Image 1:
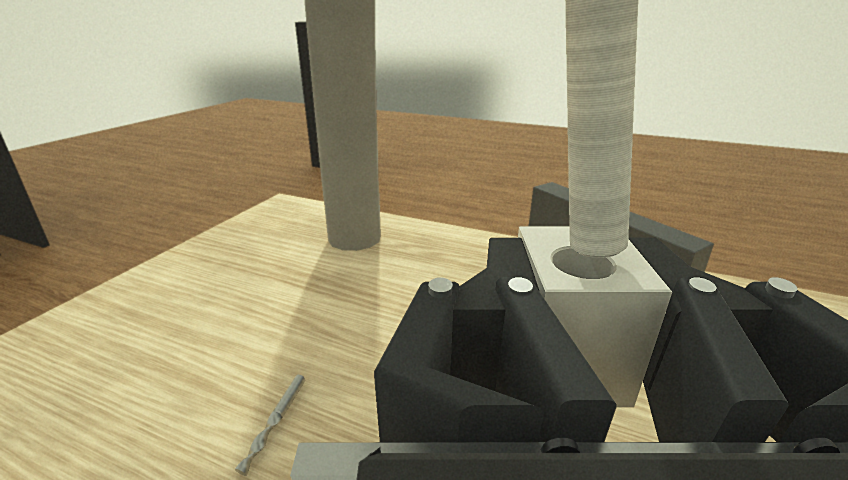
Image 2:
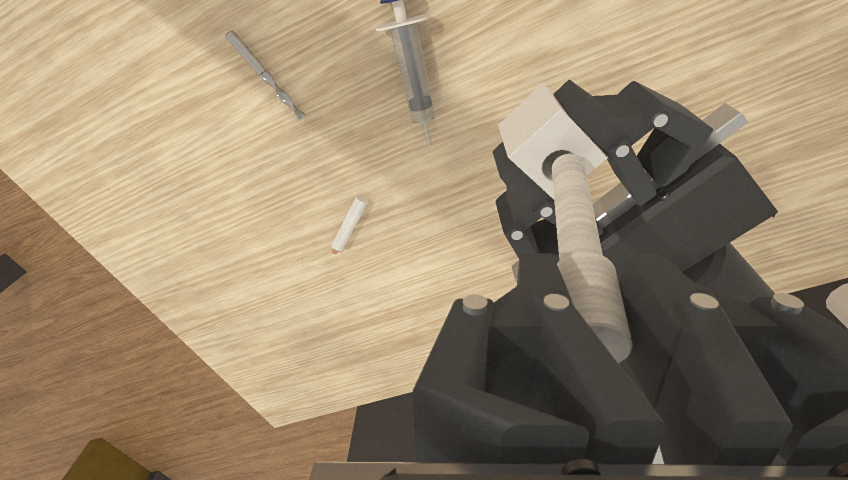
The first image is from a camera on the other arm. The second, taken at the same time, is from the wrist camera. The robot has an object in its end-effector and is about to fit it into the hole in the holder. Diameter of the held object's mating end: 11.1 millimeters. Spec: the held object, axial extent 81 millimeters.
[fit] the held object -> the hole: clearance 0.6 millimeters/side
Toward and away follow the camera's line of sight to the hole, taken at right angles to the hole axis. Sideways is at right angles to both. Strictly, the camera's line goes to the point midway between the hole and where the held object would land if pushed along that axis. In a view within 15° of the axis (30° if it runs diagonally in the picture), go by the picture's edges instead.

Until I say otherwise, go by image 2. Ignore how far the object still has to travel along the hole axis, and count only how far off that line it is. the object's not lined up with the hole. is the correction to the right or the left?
to the left
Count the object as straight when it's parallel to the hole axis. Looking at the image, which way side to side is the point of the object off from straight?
Right
